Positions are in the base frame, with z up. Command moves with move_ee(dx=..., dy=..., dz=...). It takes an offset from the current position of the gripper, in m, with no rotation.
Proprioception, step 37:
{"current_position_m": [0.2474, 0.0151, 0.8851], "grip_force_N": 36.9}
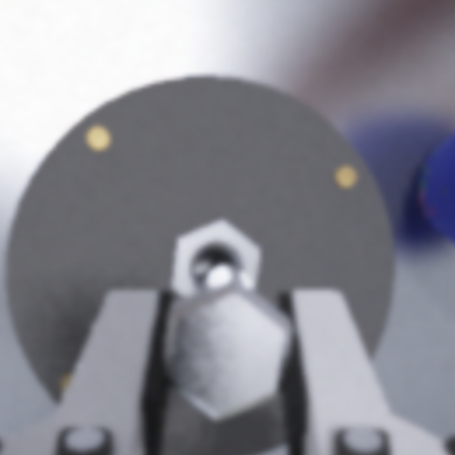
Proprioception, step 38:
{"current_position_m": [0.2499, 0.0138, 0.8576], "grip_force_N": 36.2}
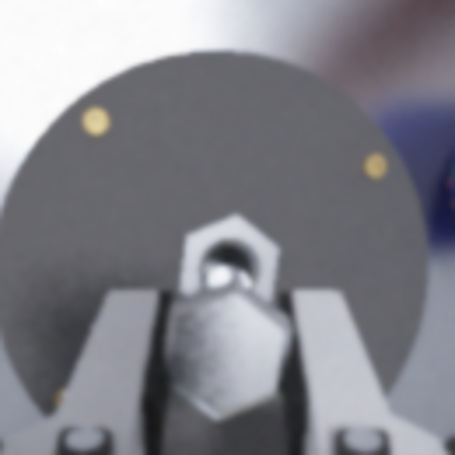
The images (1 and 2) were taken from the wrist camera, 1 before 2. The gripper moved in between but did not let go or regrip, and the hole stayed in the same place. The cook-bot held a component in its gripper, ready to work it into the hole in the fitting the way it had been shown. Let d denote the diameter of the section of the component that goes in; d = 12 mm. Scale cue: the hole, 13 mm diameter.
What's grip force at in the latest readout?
36.2 N

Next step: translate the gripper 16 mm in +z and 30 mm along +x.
move_ee(dx=0.0300, dy=0.0000, dz=0.0160)
